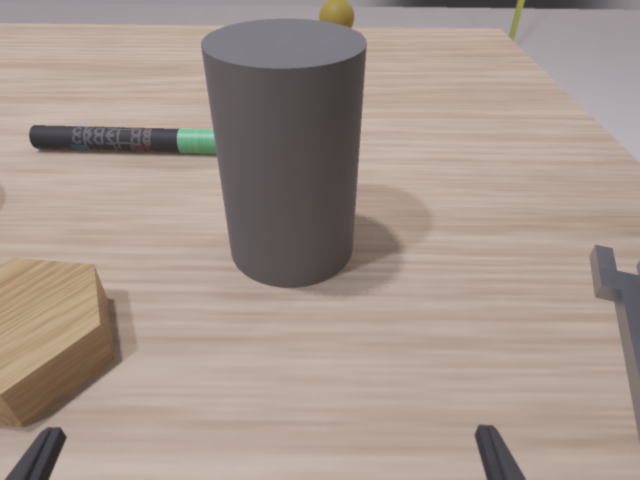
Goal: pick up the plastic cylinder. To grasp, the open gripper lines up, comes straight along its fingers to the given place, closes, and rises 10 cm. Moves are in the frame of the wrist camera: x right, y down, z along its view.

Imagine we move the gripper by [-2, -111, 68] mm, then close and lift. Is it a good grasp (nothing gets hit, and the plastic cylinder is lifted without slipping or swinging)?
Yes
